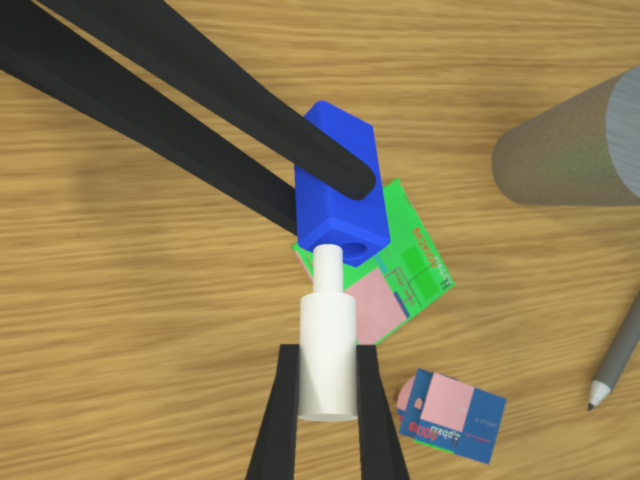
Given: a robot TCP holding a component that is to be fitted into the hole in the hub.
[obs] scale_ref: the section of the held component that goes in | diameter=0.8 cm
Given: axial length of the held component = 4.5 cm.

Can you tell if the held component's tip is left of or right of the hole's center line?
left

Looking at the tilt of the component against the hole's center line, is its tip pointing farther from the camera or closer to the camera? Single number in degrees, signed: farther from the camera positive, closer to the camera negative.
-10

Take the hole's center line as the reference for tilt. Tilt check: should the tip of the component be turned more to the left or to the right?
left

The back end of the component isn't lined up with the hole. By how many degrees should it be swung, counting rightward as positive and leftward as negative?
+5°

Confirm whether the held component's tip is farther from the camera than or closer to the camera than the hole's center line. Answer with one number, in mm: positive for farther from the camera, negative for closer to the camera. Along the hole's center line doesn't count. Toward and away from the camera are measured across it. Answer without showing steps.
-4.0
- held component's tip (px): [328, 249]
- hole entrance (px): [352, 251]
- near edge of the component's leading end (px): [327, 244]
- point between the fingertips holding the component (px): [327, 353]
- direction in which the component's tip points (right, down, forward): [0.01, -0.91, 0.41]
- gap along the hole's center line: 1.2 mm
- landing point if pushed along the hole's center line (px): [327, 246]
